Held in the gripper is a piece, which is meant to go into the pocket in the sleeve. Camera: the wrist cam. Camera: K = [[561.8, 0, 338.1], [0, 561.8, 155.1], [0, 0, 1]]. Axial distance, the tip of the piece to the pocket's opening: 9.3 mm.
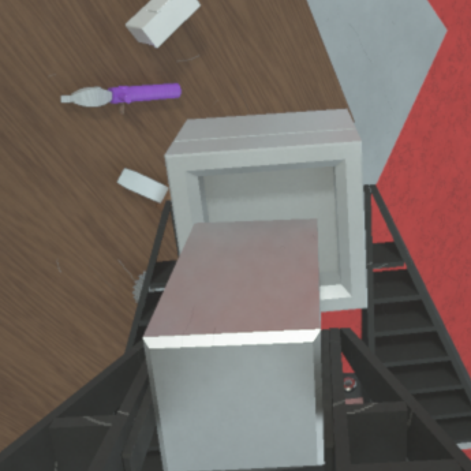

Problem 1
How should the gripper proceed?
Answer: Swing the piece's tail end 3 degrees to the right, pivoting on its tip. Shift the piece 1.9 mm to the right and 2.6 mm toward the viewer. Then push it straight in.
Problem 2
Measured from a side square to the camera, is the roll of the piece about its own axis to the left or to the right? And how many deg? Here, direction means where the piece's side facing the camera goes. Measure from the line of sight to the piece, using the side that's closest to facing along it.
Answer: left, 12 degrees
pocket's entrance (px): (272, 237)
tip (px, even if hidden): (260, 271)
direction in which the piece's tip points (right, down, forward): [-0.05, -0.32, 0.95]
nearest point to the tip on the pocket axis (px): (271, 259)
